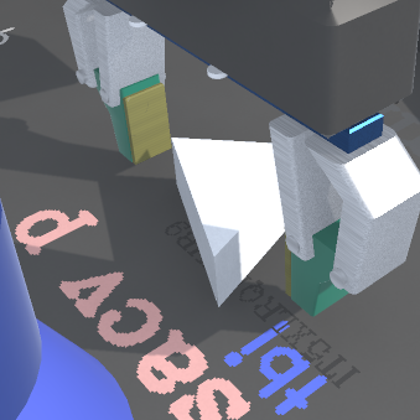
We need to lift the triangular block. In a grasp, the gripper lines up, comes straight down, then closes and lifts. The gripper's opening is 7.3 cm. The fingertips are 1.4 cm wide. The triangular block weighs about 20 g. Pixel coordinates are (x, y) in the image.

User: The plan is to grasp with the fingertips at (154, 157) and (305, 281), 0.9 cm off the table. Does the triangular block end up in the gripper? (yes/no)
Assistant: yes
